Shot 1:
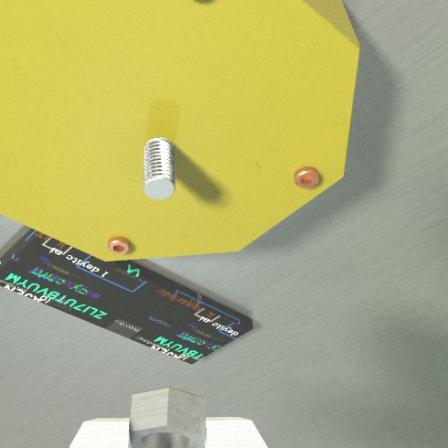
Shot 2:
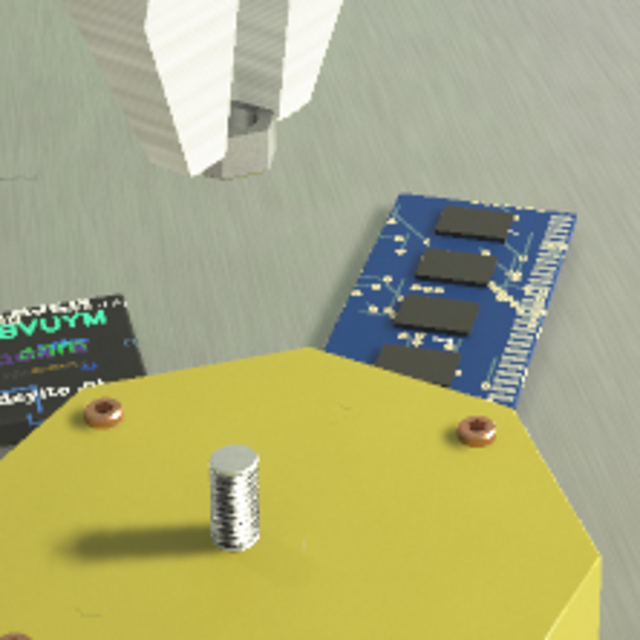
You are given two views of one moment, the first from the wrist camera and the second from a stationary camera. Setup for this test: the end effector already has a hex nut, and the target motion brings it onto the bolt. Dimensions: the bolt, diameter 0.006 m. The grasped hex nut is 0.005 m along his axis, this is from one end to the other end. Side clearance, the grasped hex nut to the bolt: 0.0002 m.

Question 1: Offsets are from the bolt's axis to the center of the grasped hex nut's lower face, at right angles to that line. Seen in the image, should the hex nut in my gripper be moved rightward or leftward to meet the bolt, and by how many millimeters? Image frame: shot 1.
Leftward, 1.3 mm
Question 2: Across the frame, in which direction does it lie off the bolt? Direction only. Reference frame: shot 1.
right
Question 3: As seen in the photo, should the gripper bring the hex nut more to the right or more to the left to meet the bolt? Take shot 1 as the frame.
It should bring it more to the left.
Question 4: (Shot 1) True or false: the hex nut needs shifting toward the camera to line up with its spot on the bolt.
False
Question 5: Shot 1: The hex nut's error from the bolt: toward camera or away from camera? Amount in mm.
Toward camera, 1.3 mm.
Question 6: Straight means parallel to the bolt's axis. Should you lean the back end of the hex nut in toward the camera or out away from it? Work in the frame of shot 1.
toward
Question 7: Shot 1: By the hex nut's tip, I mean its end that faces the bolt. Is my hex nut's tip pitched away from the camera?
No.
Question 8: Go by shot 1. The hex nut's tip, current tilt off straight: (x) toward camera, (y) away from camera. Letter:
x
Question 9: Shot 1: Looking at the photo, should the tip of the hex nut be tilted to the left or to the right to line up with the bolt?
To the left.
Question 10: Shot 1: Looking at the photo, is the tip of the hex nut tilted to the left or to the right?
To the right.
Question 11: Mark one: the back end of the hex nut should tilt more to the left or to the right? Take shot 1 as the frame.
right
